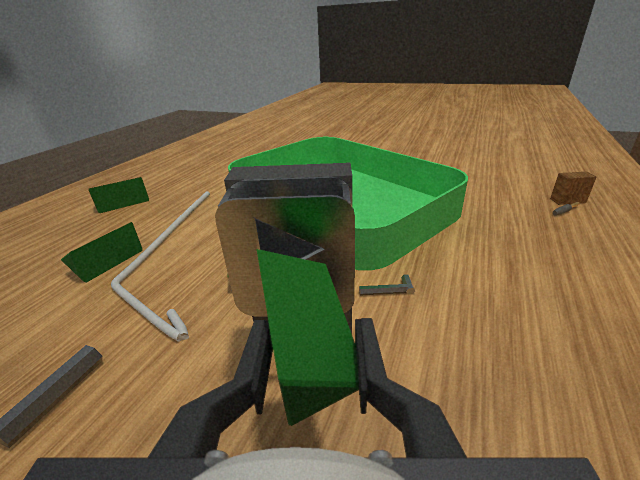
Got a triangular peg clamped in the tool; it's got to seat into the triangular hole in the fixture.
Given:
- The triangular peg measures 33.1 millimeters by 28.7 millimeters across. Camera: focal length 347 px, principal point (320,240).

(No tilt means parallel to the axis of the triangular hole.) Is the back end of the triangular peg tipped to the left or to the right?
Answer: right
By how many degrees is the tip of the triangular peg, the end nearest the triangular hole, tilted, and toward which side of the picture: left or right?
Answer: 17° to the left
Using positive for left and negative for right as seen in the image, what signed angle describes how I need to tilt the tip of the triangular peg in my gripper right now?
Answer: -17°
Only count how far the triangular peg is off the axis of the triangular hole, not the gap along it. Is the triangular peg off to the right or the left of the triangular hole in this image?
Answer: The right
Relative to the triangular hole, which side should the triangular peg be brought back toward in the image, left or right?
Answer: Left
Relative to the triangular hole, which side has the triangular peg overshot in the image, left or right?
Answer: Right
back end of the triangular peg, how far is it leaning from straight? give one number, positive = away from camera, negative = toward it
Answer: +5°
